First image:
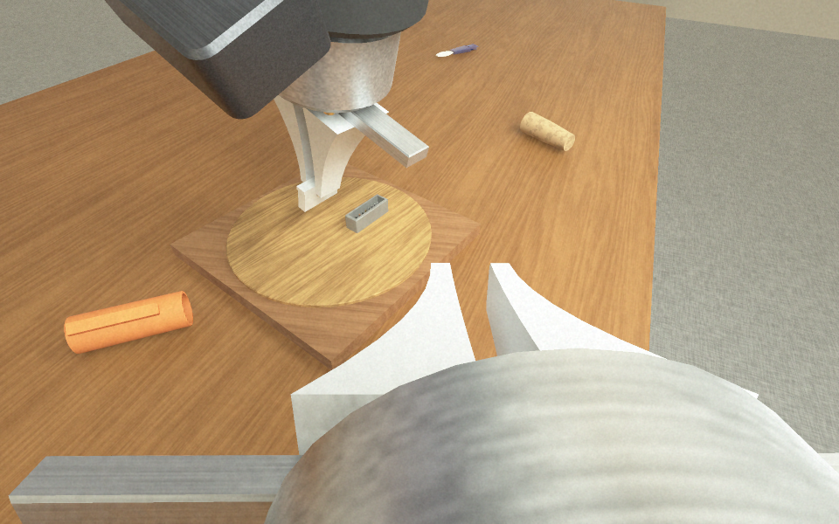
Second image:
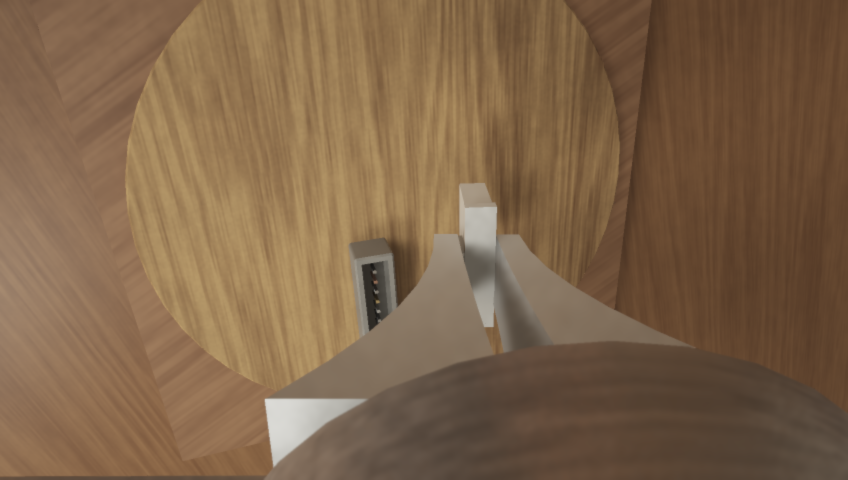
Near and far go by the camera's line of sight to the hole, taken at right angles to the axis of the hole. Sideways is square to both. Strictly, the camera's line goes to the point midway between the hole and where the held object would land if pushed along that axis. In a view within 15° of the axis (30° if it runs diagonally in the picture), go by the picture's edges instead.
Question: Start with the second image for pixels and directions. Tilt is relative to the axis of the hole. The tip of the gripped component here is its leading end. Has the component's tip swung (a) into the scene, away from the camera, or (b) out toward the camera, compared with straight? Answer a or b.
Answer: a

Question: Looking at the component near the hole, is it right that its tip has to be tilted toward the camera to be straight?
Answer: Yes

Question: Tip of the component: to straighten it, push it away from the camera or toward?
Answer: Toward

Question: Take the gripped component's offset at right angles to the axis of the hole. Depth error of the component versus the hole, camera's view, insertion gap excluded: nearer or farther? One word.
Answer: nearer

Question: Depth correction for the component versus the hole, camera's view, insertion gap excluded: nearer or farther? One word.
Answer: farther

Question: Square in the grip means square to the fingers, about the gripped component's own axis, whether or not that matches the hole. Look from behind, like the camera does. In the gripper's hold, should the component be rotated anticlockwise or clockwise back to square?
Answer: It should be rotated clockwise by 3 degrees.

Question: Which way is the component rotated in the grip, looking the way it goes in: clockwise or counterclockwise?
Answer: counterclockwise

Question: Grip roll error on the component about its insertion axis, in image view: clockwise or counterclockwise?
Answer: counterclockwise

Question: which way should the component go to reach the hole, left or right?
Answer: left

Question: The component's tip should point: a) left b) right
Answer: a

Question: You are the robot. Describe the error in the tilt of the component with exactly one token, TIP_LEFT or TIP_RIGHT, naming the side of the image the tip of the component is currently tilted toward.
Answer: TIP_RIGHT
